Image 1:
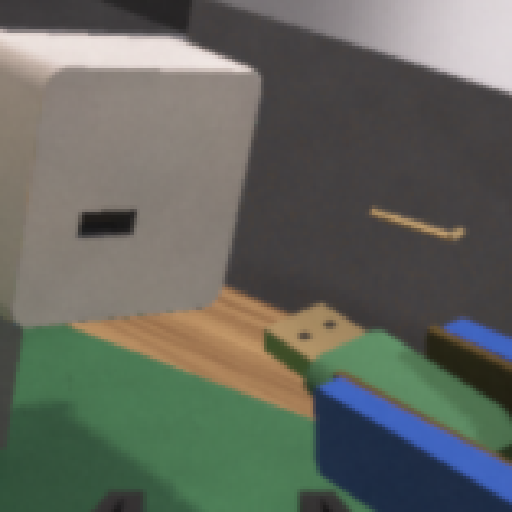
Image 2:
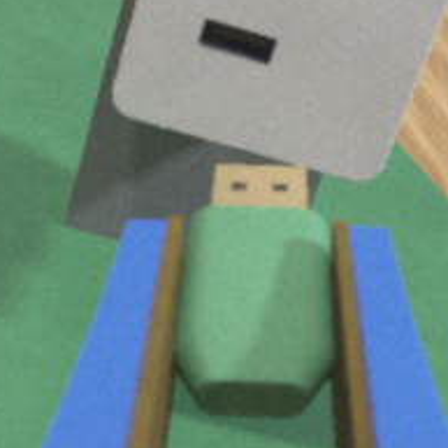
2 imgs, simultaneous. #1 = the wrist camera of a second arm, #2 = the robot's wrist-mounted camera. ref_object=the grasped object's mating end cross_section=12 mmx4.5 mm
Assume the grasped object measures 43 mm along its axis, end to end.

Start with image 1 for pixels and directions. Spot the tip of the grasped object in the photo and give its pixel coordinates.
(292, 326)

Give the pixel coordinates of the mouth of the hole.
(107, 224)

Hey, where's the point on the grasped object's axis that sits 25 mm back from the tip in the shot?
(403, 401)

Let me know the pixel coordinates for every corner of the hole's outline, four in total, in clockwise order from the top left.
(80, 212), (137, 209), (133, 235), (76, 239)

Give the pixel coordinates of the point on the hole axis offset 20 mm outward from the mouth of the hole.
(179, 263)

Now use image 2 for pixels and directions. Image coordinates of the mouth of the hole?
(237, 42)

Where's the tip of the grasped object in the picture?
(260, 179)

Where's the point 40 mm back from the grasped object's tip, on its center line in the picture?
(252, 377)

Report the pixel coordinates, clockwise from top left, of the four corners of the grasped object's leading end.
(215, 163), (306, 166), (305, 195), (214, 192)

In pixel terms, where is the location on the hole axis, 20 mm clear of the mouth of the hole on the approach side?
(235, 88)

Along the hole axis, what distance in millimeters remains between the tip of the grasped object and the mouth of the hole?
43.2 mm

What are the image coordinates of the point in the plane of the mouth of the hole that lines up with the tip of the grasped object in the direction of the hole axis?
(260, 62)

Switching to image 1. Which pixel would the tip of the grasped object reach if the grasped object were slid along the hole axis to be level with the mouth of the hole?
(126, 234)

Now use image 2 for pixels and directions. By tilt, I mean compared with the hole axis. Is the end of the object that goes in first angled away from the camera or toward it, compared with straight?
toward

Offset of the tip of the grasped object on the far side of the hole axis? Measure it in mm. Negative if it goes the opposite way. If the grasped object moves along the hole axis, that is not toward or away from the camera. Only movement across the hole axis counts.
3.4

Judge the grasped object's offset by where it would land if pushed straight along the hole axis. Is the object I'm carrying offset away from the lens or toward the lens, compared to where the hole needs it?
It's offset away from the lens.

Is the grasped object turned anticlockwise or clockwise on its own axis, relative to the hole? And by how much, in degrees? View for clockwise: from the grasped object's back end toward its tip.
anticlockwise, 16°

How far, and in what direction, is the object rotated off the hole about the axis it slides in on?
16 degrees counterclockwise
